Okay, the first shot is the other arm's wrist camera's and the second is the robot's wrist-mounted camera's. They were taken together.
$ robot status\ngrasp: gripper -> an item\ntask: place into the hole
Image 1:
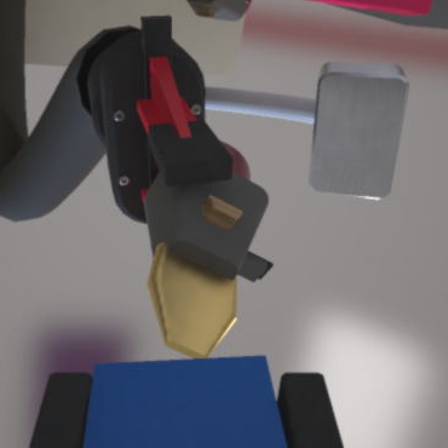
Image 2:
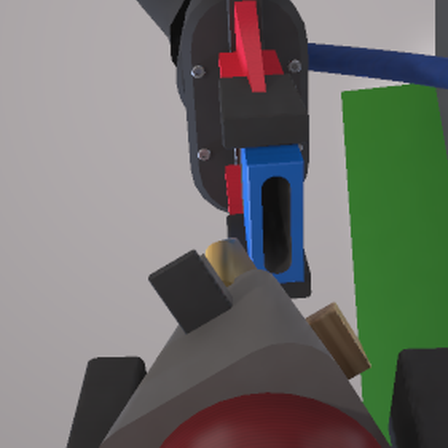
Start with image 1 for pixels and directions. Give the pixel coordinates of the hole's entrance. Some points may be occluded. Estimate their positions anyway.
(181, 378)
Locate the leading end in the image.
(185, 351)
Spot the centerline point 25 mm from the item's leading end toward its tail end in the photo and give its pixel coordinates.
(194, 280)
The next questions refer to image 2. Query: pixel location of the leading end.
(243, 258)
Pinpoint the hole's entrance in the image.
(276, 226)
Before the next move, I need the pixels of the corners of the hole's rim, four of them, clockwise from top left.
(260, 177), (290, 175), (291, 272), (264, 274)
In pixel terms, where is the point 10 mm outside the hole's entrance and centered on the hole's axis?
(281, 250)
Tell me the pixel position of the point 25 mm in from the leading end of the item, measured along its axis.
(250, 321)
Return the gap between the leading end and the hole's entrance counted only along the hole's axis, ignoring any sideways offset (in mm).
13.9 mm
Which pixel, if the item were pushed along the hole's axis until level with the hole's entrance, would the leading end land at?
(240, 223)
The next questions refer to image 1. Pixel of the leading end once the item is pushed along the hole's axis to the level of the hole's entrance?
(188, 403)
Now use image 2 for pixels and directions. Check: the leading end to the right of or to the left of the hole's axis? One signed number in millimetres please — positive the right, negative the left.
-9.2
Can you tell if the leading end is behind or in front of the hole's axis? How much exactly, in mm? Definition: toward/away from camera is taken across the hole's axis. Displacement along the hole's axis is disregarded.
in front, 2.6 mm
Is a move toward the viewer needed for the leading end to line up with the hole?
no
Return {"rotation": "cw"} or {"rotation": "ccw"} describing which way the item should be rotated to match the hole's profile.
{"rotation": "cw"}
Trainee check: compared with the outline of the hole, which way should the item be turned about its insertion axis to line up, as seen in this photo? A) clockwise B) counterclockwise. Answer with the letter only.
A
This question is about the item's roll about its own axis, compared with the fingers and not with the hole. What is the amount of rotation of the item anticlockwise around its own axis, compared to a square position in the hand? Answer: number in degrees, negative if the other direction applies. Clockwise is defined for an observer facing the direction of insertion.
+28
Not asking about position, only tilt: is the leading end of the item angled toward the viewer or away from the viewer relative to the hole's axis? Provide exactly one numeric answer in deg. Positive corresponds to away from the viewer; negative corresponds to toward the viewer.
+10
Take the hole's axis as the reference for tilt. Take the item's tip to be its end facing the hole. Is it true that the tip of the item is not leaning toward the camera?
Yes
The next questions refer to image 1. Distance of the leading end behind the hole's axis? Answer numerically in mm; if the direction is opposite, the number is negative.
+9.5
